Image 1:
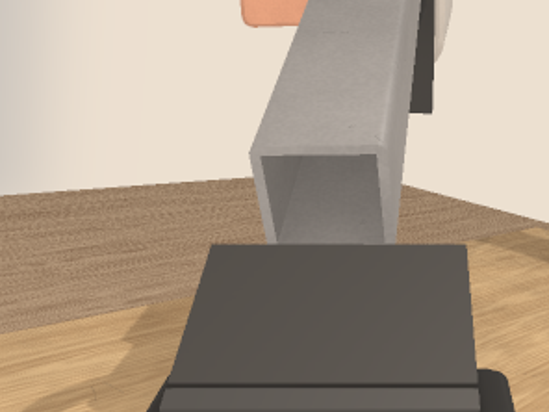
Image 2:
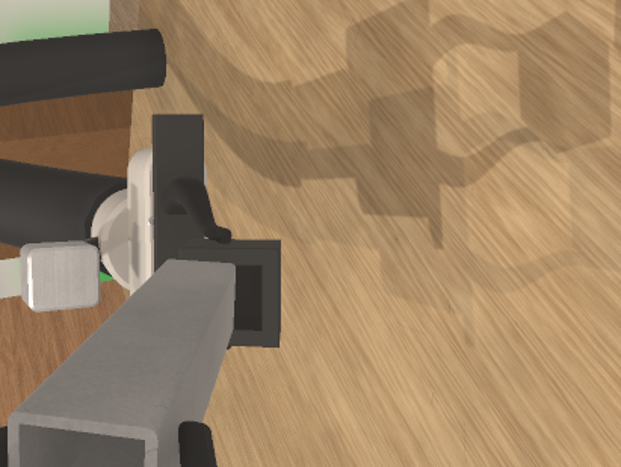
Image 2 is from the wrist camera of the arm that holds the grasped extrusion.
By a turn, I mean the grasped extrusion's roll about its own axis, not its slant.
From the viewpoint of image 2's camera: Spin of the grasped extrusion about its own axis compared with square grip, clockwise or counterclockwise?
Clockwise
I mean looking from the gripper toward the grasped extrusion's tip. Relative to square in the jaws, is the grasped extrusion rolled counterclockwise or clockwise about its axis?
Clockwise
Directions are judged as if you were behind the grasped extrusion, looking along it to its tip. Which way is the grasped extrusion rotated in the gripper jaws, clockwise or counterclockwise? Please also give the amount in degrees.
Clockwise, 3 deg
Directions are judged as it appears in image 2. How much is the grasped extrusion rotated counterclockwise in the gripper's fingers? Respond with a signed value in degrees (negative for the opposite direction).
-3
